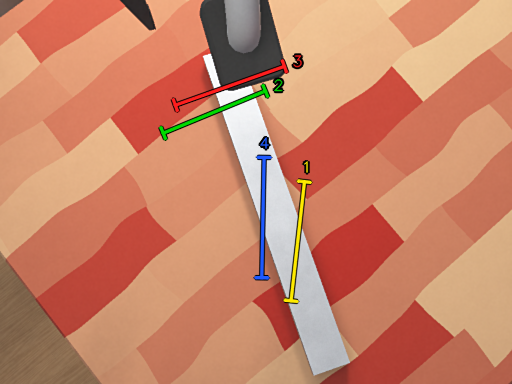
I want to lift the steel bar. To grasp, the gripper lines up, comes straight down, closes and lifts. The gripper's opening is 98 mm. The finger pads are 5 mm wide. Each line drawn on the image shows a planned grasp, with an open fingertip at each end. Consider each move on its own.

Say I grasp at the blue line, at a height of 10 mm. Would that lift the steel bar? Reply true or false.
false

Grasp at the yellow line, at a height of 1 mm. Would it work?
No
